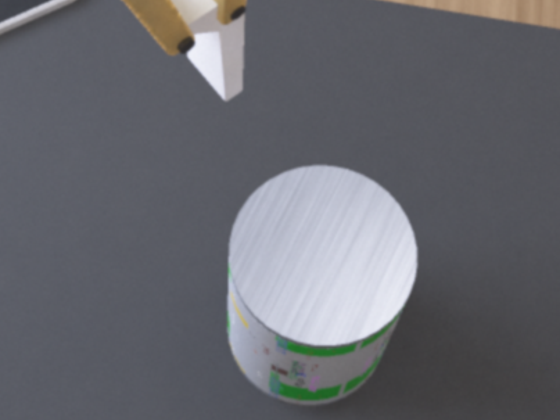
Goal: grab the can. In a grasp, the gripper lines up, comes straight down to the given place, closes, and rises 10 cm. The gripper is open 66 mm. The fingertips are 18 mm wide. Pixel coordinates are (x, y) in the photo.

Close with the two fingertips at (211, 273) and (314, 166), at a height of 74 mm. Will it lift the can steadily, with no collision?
No.
